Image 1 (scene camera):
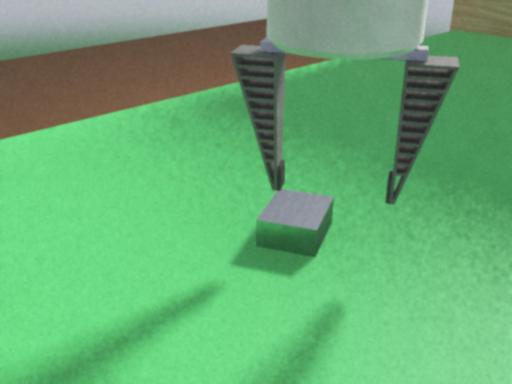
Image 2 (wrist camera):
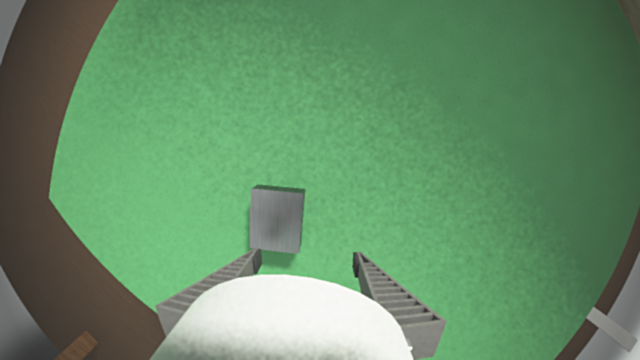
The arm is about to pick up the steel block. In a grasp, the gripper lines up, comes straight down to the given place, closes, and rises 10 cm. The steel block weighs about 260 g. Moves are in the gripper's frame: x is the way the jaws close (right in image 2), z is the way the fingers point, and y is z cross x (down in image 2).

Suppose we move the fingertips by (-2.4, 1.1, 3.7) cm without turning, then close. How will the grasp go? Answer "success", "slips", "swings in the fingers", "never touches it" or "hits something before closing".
slips

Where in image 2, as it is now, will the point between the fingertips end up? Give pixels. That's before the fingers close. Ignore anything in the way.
(279, 249)

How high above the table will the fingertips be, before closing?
0.4 cm

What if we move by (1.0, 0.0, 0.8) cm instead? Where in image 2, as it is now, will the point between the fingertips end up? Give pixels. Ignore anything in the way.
(321, 254)

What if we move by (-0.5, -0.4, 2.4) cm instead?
(302, 238)

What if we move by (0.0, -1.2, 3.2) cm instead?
(309, 225)

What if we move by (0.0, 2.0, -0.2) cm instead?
(306, 285)

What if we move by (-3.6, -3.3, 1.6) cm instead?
(256, 202)

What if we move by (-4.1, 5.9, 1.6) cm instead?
(258, 309)
